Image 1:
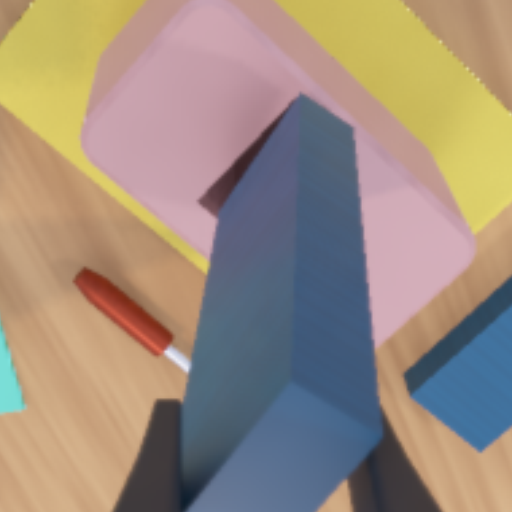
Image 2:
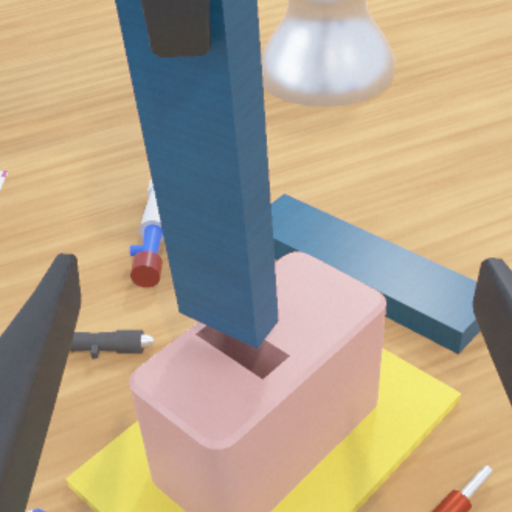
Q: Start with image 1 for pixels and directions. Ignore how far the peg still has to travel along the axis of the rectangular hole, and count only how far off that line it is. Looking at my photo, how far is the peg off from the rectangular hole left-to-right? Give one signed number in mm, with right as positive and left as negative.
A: +3.8 mm
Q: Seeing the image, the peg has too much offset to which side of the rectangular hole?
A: The right
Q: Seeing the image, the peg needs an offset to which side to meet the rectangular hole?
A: The left
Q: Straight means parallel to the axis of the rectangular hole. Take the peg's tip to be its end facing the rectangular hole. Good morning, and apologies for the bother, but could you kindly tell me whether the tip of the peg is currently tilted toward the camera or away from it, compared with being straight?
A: Away
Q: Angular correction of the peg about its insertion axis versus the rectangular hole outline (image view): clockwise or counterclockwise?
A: clockwise
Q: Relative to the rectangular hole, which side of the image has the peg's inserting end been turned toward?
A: Right
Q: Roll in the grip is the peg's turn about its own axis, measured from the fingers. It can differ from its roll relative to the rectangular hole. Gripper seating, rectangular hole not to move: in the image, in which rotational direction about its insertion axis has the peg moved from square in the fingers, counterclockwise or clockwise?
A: Clockwise
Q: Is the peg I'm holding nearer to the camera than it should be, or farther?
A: It's nearer than it should be.
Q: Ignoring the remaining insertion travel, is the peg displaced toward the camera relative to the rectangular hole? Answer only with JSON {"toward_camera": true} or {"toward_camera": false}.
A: {"toward_camera": true}
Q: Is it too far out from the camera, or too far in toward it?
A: Too far in toward the camera, 3.3 mm.
